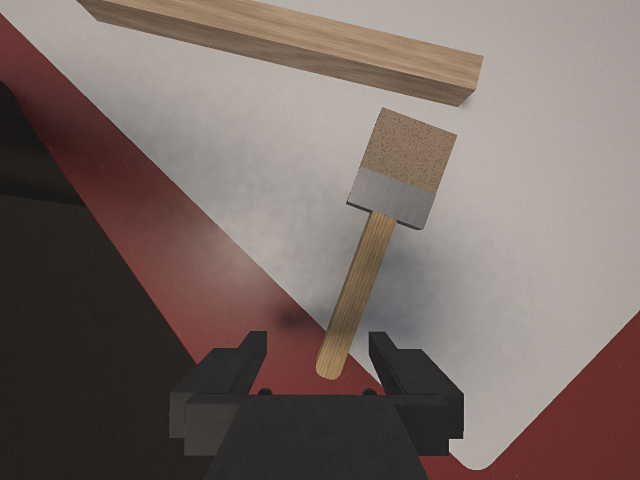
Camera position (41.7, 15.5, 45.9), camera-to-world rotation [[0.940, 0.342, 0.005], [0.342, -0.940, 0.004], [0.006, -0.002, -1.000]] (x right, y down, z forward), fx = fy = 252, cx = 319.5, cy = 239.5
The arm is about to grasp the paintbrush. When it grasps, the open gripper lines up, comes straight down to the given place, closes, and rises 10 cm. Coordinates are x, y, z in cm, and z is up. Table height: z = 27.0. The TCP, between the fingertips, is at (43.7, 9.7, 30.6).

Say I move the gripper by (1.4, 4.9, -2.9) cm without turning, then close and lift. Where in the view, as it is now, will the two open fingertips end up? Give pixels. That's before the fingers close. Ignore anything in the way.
(317, 268) and (402, 269)

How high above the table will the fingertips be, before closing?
0.7 cm

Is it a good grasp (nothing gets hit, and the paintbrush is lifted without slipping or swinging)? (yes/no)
yes

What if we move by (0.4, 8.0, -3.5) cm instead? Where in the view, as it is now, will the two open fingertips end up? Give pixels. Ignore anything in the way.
(318, 223) and (400, 224)

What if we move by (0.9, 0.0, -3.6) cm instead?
(288, 326) and (369, 326)

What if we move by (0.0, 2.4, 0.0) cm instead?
(280, 305) and (381, 305)

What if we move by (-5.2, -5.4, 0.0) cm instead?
(154, 396) and (256, 397)

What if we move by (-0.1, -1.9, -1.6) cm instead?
(261, 358) and (352, 359)

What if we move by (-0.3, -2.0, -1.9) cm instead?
(258, 356) and (348, 356)

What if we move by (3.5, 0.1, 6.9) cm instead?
(324, 459) and (507, 459)
